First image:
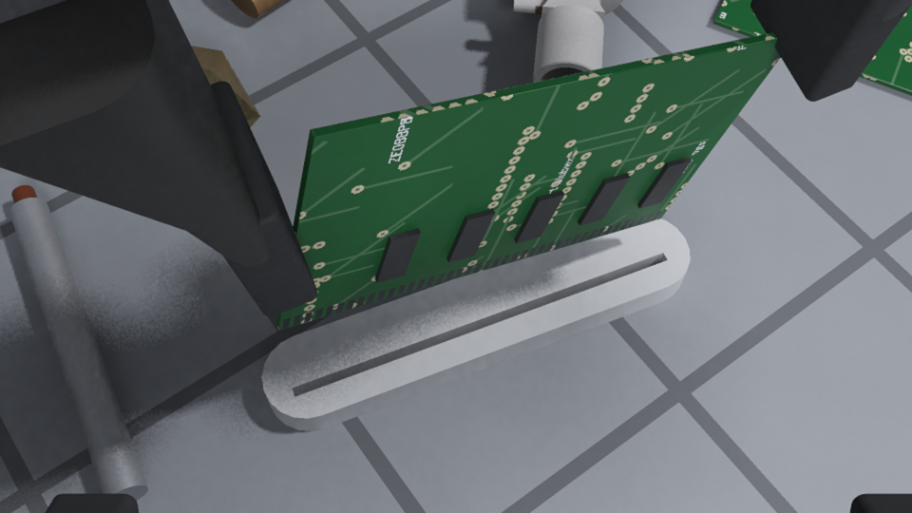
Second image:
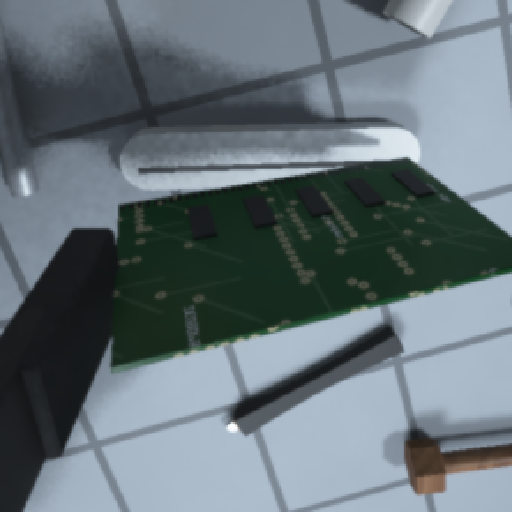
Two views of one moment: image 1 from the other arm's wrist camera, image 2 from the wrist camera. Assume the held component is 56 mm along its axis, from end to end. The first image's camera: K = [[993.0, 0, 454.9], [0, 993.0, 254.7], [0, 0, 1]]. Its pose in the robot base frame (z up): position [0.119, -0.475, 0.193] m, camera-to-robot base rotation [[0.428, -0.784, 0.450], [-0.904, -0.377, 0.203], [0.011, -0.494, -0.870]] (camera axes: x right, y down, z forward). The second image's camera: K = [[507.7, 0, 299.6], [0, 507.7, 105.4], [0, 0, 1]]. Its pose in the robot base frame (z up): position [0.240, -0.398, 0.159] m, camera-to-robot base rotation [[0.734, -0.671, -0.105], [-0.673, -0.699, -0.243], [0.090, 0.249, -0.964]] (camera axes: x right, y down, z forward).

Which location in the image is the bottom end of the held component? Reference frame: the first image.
[484, 266]
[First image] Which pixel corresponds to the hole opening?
[486, 321]
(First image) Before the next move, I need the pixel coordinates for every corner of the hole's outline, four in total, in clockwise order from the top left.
[299, 385], [657, 254], [661, 262], [302, 394]
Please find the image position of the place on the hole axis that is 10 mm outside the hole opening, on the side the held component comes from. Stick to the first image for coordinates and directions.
[488, 299]
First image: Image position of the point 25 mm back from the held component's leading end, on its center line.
[521, 193]
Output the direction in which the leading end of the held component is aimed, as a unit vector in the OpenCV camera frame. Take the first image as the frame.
[-0.23, 0.51, 0.83]
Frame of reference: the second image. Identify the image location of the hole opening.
[272, 166]
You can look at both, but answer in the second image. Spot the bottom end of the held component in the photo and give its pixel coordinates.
[274, 180]
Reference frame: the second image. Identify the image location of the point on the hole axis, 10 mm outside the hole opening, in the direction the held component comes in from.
[274, 178]
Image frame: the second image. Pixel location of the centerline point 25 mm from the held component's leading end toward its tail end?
[302, 225]
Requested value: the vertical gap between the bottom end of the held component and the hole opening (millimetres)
19
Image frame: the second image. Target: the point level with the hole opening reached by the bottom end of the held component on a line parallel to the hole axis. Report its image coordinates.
[272, 157]
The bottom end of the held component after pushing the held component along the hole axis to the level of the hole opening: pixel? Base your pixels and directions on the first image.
[481, 310]
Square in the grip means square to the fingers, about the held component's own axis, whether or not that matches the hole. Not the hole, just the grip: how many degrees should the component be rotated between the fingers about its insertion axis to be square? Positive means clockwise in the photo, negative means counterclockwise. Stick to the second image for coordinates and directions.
1.7°
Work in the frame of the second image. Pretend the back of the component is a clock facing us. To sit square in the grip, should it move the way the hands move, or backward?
It should move the way the hands move, 1.7°.
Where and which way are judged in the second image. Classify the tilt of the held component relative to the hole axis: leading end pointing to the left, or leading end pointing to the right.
Left
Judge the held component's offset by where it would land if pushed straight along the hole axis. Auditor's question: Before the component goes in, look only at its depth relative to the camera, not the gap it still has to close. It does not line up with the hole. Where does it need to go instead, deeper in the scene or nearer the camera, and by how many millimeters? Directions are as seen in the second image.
Deeper in the scene, 3 mm
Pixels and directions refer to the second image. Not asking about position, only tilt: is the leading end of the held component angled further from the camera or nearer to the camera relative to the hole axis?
Nearer
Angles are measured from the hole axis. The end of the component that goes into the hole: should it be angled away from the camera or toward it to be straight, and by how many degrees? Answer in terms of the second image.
Away from the camera, 4.1°
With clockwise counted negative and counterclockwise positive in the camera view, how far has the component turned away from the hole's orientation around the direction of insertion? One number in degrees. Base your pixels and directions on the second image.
+2.4°
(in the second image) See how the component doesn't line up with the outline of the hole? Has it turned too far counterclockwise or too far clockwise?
counterclockwise
